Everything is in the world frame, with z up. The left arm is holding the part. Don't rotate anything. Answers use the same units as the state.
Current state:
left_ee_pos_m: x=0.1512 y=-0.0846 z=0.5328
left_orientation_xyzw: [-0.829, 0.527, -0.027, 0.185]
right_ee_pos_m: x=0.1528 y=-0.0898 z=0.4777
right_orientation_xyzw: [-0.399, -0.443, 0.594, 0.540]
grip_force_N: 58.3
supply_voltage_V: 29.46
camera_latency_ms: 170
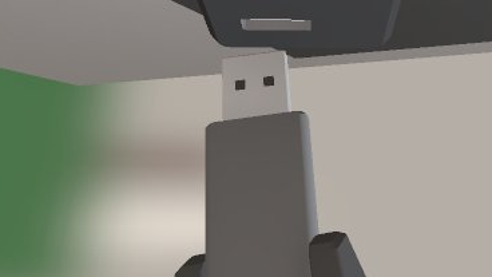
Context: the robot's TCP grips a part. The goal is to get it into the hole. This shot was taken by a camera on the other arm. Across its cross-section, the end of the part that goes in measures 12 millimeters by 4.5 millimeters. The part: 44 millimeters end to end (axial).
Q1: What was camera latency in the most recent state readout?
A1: 170 ms
